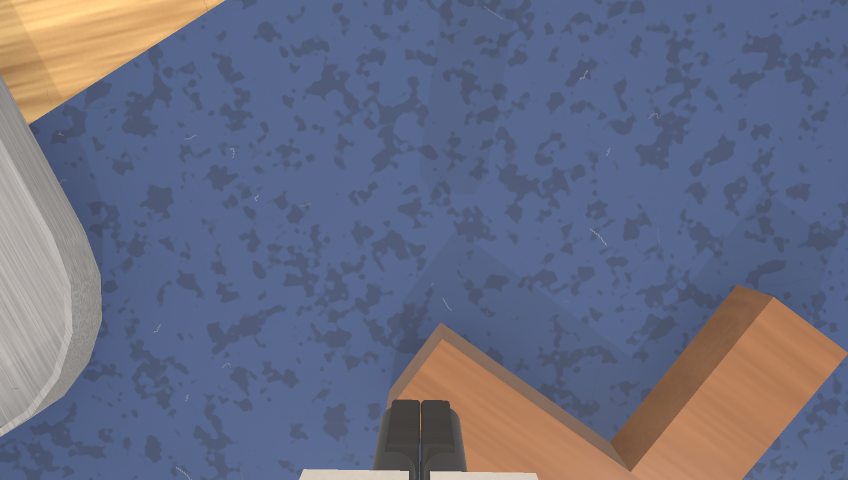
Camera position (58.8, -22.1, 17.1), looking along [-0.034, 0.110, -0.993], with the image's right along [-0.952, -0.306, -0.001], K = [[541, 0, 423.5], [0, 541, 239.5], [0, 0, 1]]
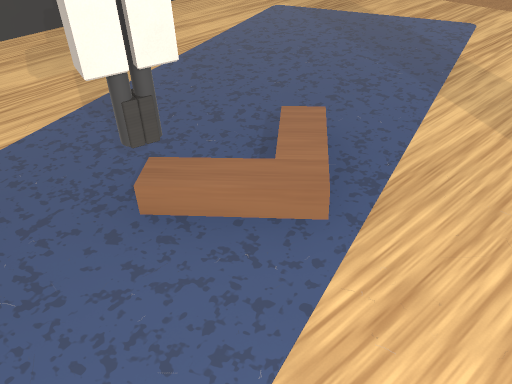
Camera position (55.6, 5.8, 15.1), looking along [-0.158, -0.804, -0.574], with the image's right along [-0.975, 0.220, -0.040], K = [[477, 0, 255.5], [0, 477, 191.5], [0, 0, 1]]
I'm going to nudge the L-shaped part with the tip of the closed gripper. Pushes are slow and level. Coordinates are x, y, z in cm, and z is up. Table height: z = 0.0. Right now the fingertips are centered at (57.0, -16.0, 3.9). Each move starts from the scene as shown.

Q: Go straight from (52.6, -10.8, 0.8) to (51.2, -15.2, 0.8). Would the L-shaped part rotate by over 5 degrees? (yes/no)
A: no

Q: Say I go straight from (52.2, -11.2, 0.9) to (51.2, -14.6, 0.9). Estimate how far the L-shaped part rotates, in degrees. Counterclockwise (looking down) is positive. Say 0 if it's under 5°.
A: 0

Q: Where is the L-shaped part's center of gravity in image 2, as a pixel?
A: (264, 168)

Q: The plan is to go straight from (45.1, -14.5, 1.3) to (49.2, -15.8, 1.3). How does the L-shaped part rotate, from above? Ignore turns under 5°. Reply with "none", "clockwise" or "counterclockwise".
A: none

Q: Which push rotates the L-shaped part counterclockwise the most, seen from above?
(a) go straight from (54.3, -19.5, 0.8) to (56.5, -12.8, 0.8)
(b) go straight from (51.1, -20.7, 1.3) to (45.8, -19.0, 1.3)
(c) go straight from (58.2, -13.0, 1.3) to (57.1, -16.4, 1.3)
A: (a)

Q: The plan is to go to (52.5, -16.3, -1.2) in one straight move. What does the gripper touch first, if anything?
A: The L-shaped part
